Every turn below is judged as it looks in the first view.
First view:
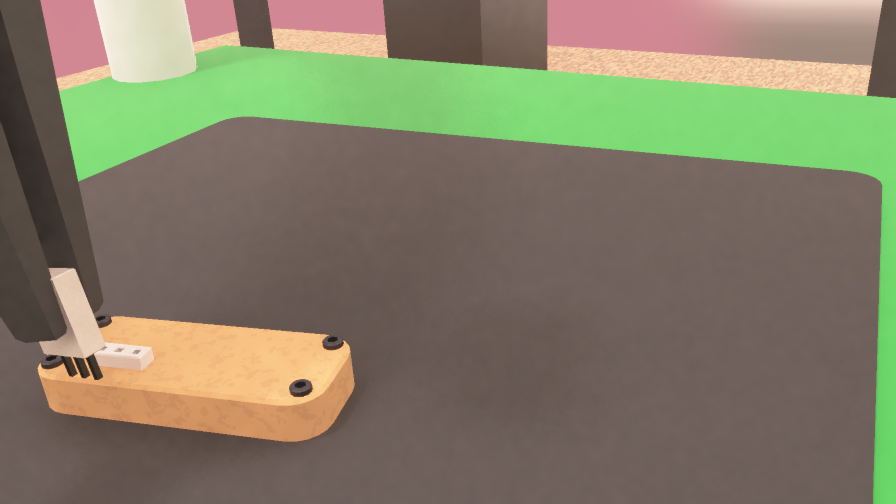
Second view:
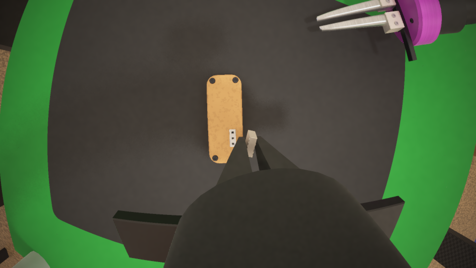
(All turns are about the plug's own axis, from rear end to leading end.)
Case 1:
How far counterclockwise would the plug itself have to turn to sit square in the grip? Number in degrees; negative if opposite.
14.6

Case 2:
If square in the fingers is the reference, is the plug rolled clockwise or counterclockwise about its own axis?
Clockwise
